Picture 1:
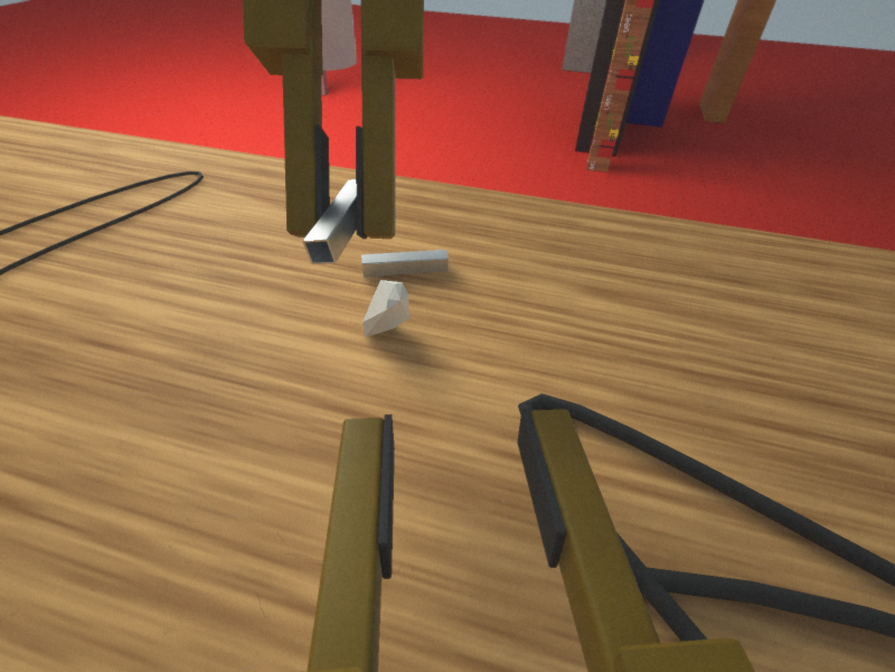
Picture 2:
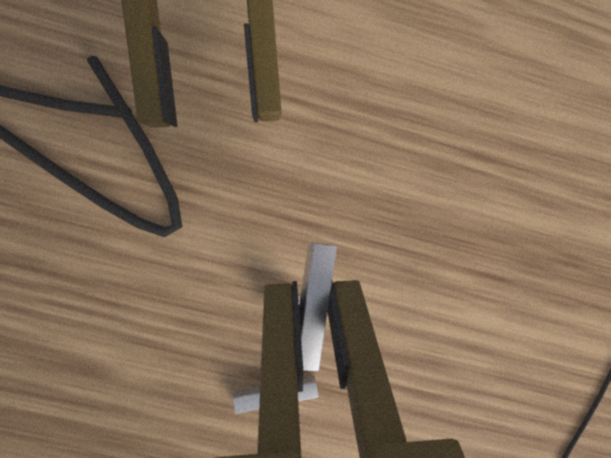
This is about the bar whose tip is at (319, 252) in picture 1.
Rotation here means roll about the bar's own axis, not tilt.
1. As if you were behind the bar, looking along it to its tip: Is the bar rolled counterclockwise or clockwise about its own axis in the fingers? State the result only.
clockwise
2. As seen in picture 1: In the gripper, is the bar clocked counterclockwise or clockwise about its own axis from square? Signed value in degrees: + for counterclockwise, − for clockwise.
10
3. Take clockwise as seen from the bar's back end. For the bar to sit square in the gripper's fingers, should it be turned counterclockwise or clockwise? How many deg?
counterclockwise, 10°
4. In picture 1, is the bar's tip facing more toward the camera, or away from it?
toward
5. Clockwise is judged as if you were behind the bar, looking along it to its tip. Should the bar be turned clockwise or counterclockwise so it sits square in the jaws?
counterclockwise
